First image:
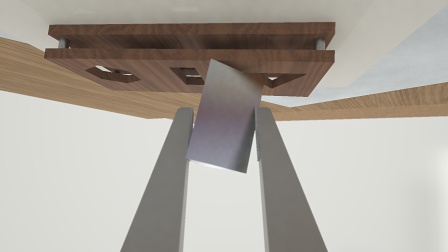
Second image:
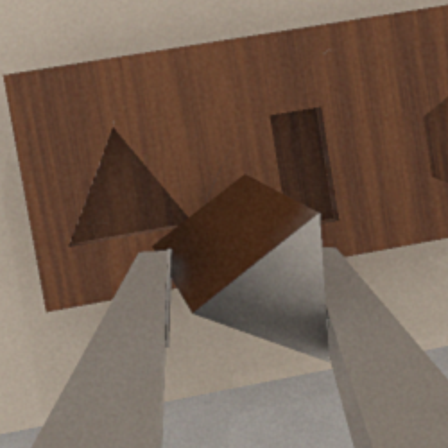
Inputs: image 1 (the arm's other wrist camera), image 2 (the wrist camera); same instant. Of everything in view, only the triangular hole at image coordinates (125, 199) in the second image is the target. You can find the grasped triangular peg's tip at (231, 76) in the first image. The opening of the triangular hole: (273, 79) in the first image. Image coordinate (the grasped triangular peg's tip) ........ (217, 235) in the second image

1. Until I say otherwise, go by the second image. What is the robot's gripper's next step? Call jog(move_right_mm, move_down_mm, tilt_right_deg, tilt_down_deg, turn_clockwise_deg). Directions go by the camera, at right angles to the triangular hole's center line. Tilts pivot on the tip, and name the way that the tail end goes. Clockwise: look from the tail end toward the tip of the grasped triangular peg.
jog(-24.0, -9.2, -9, -6, -33)
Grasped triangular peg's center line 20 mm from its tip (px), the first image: (222, 112)
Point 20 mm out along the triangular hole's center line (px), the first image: (271, 114)
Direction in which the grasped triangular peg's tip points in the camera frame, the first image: [0.22, -0.95, 0.22]
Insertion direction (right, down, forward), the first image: [0.07, -0.99, 0.12]
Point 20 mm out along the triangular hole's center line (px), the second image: (122, 208)
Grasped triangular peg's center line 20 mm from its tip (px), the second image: (240, 256)
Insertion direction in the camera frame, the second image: [-0.08, -0.04, 1.00]
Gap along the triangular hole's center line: 3.1 mm
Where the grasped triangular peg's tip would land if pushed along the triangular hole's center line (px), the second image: (216, 233)
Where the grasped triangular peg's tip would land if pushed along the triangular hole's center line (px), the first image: (231, 70)
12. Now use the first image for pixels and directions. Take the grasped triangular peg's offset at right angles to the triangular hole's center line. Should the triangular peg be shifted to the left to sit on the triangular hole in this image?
No
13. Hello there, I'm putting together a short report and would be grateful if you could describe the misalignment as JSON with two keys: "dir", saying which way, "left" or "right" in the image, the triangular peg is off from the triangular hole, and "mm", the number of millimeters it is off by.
{"dir": "left", "mm": 22.7}
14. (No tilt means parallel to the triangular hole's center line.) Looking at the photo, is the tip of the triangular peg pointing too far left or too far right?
It's pointing too far right.
